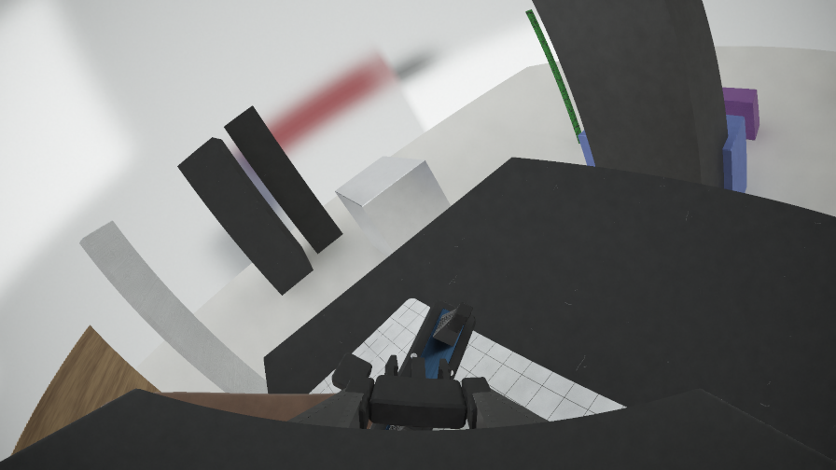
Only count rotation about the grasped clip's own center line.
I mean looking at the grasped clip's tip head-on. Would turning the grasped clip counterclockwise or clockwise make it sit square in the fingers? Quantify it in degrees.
clockwise, 5°

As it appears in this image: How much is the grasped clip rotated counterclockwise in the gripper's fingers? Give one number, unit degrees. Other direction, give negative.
-5

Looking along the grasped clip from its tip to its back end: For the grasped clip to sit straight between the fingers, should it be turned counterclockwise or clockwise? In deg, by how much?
clockwise, 5°

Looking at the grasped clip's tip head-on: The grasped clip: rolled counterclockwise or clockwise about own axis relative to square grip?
counterclockwise
